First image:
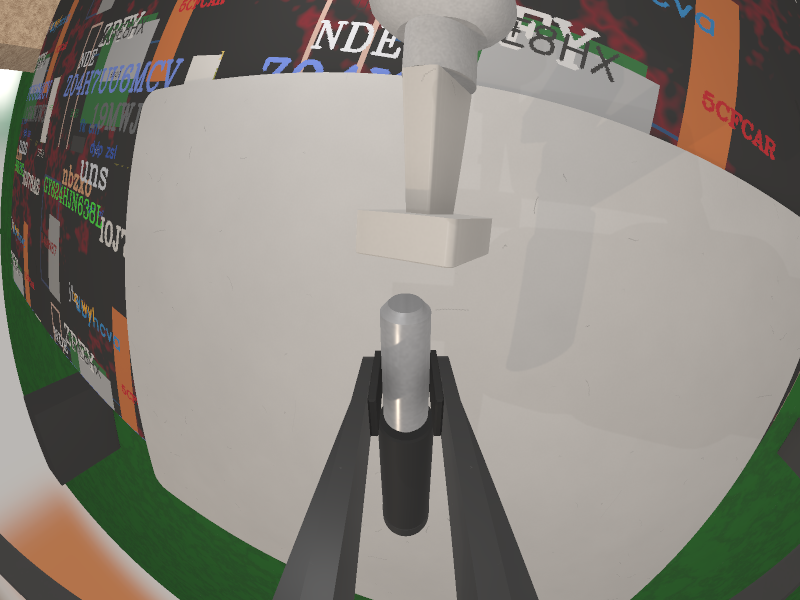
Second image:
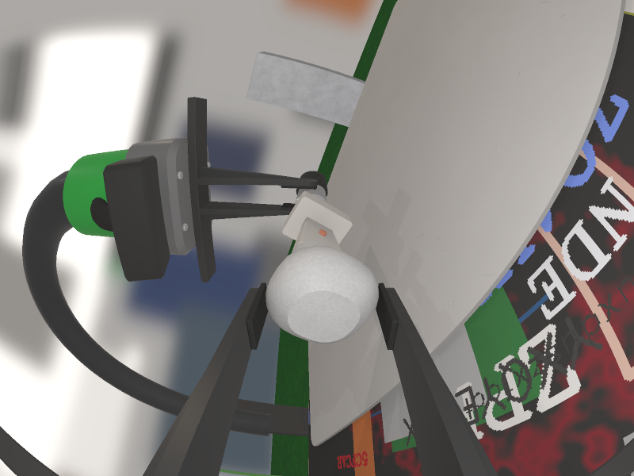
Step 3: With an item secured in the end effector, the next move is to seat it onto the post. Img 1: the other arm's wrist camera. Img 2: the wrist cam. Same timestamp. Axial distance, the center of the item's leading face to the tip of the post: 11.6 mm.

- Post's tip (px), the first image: (405, 302)
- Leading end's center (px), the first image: (427, 252)
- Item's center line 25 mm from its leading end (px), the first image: (435, 150)
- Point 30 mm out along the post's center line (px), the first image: (404, 176)
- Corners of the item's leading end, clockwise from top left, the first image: (352, 252), (412, 242), (489, 253), (451, 269)
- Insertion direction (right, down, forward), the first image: [0.01, 0.95, 0.32]
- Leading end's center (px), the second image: (316, 220)
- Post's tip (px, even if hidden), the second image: (311, 205)
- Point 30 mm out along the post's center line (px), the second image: (309, 221)
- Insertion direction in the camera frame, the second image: [0.00, -0.38, 0.93]
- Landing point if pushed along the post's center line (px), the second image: (316, 214)
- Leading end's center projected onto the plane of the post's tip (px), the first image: (427, 297)

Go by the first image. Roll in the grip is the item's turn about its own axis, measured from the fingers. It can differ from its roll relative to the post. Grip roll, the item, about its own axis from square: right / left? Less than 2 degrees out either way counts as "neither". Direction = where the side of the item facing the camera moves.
Left

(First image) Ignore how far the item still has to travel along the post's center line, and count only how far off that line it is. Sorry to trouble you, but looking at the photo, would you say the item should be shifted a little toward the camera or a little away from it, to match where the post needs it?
toward

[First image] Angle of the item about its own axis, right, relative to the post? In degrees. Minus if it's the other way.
-28

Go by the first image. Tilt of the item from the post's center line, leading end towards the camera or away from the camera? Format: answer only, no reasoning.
Towards

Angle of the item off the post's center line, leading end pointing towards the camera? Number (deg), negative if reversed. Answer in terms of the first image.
2

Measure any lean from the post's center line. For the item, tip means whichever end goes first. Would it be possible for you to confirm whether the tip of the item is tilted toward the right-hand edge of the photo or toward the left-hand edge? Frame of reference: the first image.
It is tilted toward the left-hand edge.

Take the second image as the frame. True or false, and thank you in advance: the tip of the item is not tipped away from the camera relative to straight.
True

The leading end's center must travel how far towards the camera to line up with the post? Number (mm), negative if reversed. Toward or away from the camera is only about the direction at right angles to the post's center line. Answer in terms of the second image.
5.6

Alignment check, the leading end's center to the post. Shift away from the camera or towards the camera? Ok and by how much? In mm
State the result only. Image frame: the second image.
Towards, 5.6 mm
